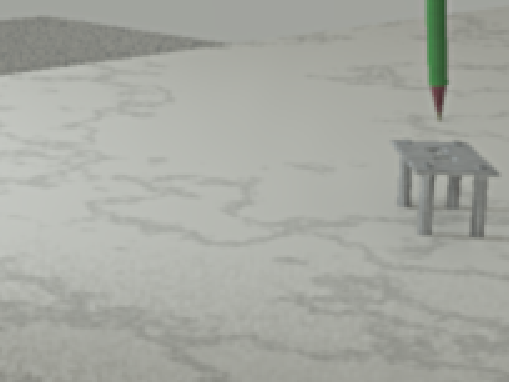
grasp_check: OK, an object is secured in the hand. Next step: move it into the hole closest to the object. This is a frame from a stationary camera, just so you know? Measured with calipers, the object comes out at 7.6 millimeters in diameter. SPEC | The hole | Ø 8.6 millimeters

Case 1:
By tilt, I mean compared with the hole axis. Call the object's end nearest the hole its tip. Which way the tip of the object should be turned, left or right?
It should be turned to the left.
